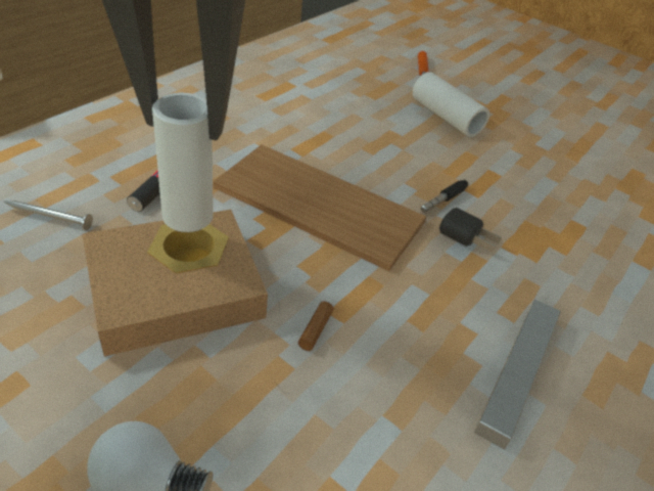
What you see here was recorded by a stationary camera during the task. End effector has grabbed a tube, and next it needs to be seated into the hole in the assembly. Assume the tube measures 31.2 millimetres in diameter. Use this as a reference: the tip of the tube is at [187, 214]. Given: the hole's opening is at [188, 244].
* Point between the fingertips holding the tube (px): [184, 130]
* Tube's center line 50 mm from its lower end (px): [184, 149]
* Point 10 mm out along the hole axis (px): [188, 232]
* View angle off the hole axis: 47°
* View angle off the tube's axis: 48°
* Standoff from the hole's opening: 24.1 mm
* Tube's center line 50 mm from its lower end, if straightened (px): [183, 148]
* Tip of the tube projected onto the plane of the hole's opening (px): [189, 242]
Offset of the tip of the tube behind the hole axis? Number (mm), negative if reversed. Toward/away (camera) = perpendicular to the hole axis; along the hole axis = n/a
1.3
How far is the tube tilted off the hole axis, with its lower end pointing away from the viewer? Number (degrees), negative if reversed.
1
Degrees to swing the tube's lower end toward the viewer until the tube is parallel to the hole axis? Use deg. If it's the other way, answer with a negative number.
1
